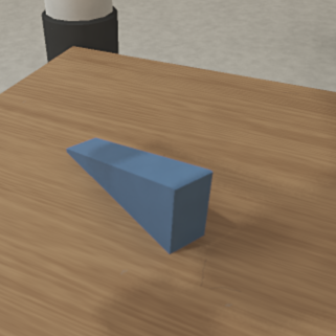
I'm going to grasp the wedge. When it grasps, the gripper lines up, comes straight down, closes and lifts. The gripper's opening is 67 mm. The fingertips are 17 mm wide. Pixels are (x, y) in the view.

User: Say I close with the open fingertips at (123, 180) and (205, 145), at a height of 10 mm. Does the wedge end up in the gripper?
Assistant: No
